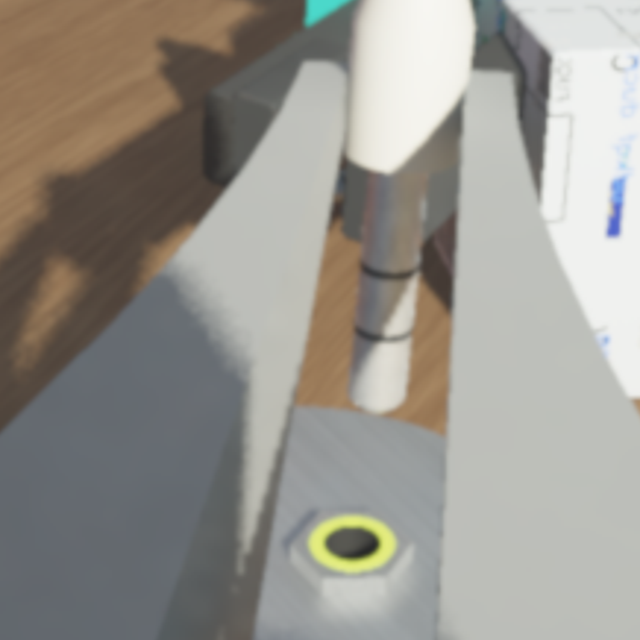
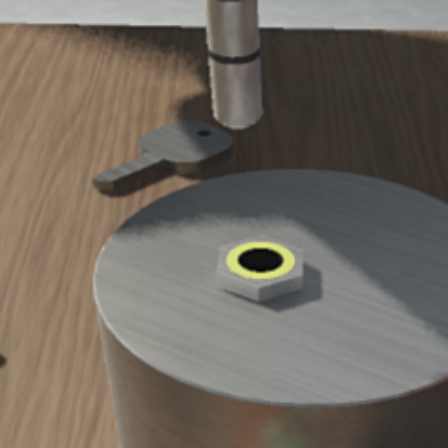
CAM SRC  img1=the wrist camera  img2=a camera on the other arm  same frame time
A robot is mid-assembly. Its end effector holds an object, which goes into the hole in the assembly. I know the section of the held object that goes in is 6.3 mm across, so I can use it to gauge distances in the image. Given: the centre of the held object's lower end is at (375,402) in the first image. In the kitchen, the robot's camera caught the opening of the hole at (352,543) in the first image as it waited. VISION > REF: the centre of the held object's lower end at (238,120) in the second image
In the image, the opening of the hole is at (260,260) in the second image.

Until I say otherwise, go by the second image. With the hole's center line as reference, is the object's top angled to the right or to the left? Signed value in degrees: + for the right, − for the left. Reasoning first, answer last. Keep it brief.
Tip at (238,120)
10 mm back along its center line: (233,45)
If it were straight, that would be at (236,42)
The difference has a component of 2.3 px to the left
At about 8.08 px/mm, that's 2.3 / 8.08 = 0.3 mm
Its top leans asin(0.3 / 10) = 2° that way, so its tip points to the right
Final answer: -2
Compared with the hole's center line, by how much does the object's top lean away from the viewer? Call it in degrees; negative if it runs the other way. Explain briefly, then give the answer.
If it were straight, the object would be seen about 66° from end-on
It's seen about 62° from end-on
Its top leans 66 - 62 = 4° toward the viewer, so its tip points away from the viewer
Final answer: -4
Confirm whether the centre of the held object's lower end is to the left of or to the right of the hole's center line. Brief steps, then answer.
Tip at (238,120), hole at (260,260)
Gap along the axis ≈ 21.1 mm
Pushed straight in, it lands at (242,256)
Its miss has a component of 18.3 px to the left
Scale that way ≈ 6.74 px/mm
Offset = 18.3 / 6.74 = 2.7 mm
Final answer: Left
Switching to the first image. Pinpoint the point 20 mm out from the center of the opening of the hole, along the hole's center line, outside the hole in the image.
(356,399)
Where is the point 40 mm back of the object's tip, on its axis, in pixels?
(409,61)
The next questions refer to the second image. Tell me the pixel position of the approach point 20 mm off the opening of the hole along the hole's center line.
(259,131)
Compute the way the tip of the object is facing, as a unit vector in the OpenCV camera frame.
[-0.03, 0.67, 0.74]
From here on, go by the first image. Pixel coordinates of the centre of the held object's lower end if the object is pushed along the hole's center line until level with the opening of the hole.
(369,554)
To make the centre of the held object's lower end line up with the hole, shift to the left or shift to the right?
Left
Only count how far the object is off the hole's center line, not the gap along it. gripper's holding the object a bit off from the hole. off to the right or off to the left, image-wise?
to the right
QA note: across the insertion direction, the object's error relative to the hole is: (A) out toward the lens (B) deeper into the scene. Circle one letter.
A
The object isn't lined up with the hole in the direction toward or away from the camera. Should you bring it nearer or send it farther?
Farther
